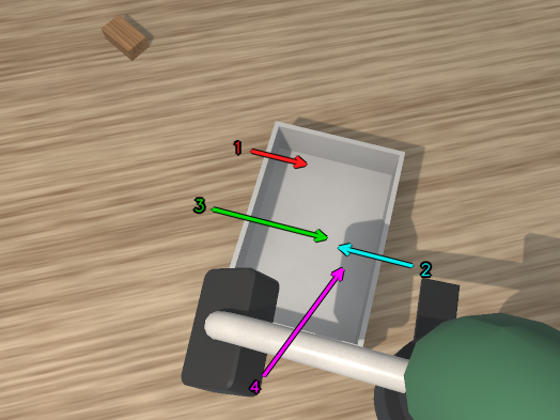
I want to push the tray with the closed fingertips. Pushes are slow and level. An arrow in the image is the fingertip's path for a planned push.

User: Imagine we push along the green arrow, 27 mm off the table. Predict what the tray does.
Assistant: It slides along with almost no turn.
